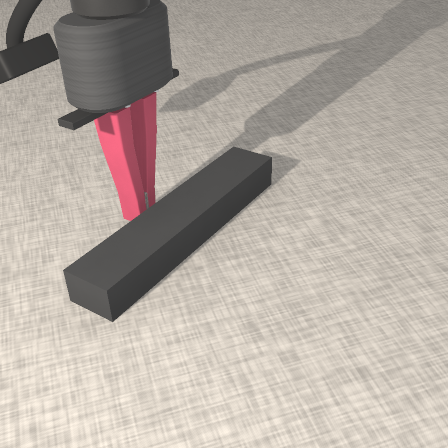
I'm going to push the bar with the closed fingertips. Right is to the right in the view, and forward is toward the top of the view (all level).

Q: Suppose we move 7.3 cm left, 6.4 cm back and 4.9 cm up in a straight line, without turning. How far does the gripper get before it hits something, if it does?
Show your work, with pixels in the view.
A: Path of the gripper's tip: (140, 216) to (28, 212)
Height above the table: 0.5 cm to 5.4 cm
Nothing is in the way.
Answer: All the way
